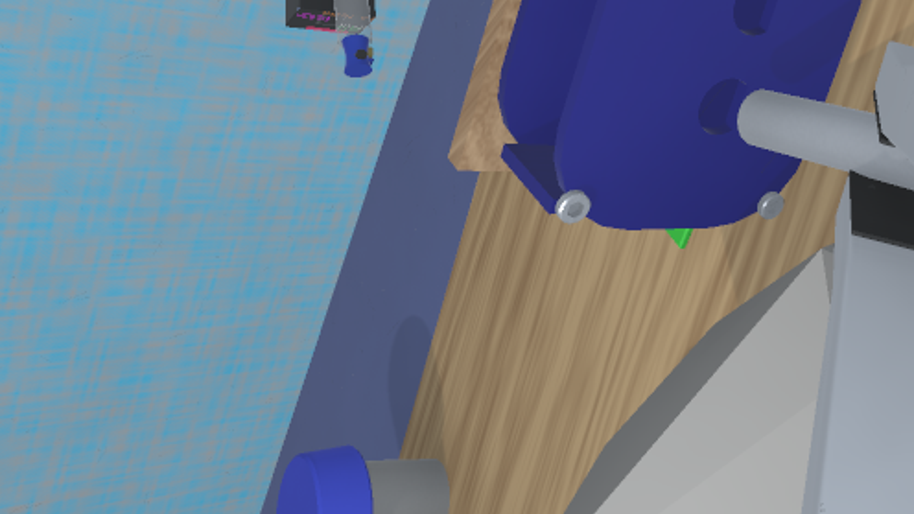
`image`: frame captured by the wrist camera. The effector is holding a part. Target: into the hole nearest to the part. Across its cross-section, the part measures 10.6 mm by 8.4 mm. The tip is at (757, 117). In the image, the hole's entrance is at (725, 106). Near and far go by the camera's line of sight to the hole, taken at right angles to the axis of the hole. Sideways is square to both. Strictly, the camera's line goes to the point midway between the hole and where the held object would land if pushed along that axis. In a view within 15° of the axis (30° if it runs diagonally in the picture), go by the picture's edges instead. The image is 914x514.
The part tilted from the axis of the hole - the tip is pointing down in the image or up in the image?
Down
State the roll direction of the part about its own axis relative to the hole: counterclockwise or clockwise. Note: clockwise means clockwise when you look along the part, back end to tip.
Counterclockwise
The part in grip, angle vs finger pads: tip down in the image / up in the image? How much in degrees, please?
Down, 15 deg
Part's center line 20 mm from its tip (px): (834, 136)
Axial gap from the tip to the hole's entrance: 10.2 mm
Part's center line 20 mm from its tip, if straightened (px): (823, 165)
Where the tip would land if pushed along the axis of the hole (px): (728, 95)
